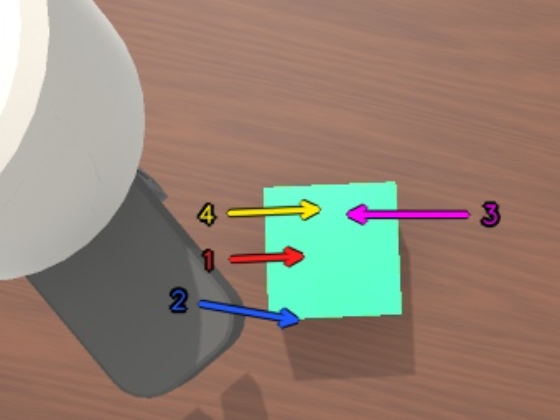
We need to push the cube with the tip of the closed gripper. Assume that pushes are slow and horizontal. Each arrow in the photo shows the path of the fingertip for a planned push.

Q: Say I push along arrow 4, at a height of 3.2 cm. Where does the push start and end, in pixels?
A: From (229, 213) to (316, 209)

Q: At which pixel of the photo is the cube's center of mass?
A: (332, 254)

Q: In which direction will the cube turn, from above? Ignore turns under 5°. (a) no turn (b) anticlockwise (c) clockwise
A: c
